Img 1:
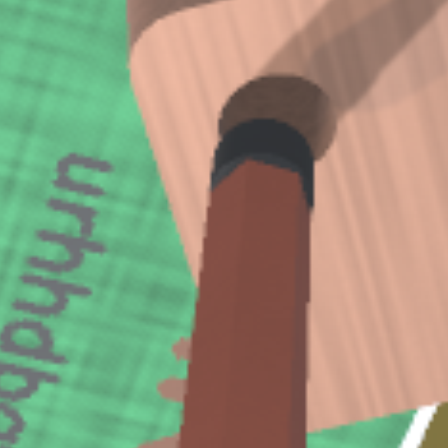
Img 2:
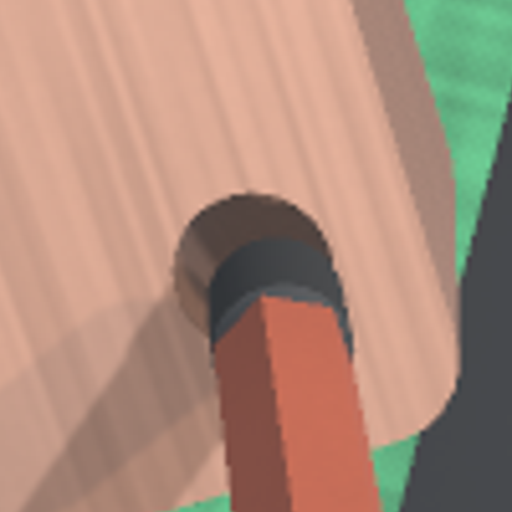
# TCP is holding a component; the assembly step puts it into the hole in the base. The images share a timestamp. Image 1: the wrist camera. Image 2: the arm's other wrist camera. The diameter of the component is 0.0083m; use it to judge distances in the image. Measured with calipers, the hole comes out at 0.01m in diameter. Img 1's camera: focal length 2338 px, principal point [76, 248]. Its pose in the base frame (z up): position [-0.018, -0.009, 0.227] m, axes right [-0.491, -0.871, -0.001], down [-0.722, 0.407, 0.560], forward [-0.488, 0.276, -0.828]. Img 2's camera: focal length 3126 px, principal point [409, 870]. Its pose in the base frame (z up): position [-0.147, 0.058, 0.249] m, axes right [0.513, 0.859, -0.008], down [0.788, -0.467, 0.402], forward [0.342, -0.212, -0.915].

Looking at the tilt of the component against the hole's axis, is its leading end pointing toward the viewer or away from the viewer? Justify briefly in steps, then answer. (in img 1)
If it were straight, the component would be seen about 32° from end-on
It's seen about 23° from end-on
Its tail end leans 32 - 23 = 9° toward the viewer, so its leading end points away from the viewer
Answer: away
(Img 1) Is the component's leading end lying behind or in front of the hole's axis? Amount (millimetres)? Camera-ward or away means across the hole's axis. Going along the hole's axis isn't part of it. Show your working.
Img 1: leading end at [263, 160], hole at [277, 125]
Img 2: leading end at [274, 297], hole at [253, 274]
Let g be the gap along the axis, d the offset away from img 1's camera, and s the offset to the right in img 1
s ≈ -1.5 mm
In img 1 it looks 2.7 mm out along the axis: 0.52 g + 0.85 d + 0.01 s = 2.7
In img 2 it looks 1.0 mm out along the axis: 0.23 g - 0.88 d + 0.4 s = 1.0
Solving: g = 5.7 mm, d = -0.3 mm
Answer: 0.3 mm in front
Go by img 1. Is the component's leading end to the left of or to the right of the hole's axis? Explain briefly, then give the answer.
Leading end at [263, 160], hole at [277, 125]
Gap along the axis ≈ 5.7 mm
Pushed straight in, it lands at [259, 124]
Its miss has a component of 18.3 px to the left
Scale that way ≈ 11.96 px/mm
Offset = 18.3 / 11.96 = 1.5 mm
Answer: left
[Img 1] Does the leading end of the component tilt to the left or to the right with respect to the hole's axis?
right
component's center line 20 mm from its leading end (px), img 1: [256, 264]
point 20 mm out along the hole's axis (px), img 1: [296, 260]
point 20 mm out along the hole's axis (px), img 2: [234, 355]
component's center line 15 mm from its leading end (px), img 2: [290, 399]
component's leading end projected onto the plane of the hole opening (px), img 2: [278, 275]
